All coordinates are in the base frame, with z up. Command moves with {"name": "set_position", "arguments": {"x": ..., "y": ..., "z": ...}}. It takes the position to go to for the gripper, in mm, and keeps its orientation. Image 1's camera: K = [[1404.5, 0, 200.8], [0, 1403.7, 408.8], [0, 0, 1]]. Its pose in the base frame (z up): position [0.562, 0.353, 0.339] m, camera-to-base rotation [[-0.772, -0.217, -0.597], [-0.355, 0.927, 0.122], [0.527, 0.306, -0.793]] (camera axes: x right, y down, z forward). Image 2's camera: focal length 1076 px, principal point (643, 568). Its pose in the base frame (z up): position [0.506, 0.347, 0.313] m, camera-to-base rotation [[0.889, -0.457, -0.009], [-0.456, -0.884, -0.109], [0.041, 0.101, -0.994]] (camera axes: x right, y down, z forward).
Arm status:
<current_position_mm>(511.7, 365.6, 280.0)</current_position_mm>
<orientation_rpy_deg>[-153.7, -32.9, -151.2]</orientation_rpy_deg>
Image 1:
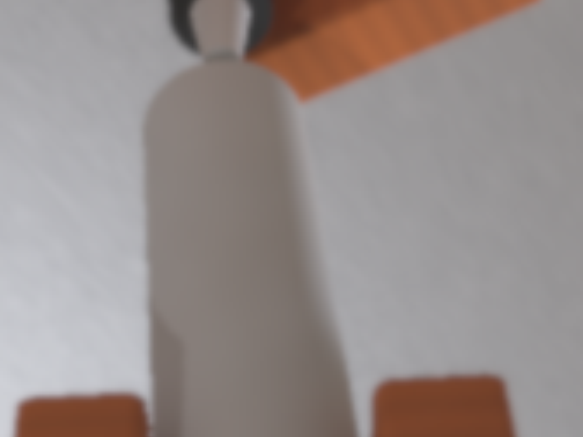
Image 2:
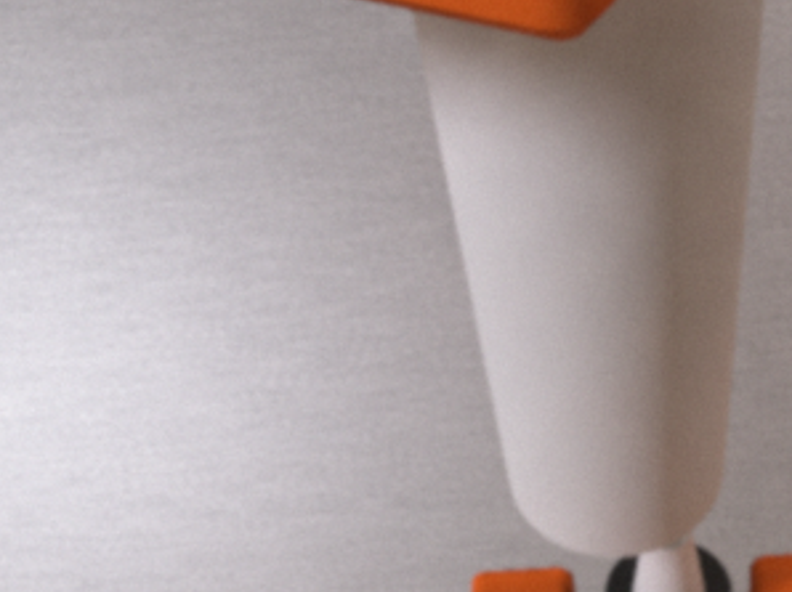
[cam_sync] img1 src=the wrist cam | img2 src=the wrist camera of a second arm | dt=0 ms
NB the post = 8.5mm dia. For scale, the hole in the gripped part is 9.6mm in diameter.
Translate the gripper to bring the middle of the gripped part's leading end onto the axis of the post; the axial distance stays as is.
{"name": "set_position", "arguments": {"x": 513.6, "y": 363.4, "z": 281.1}}
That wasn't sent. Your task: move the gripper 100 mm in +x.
{"name": "set_position", "arguments": {"x": 611.7, "y": 365.6, "z": 280.0}}
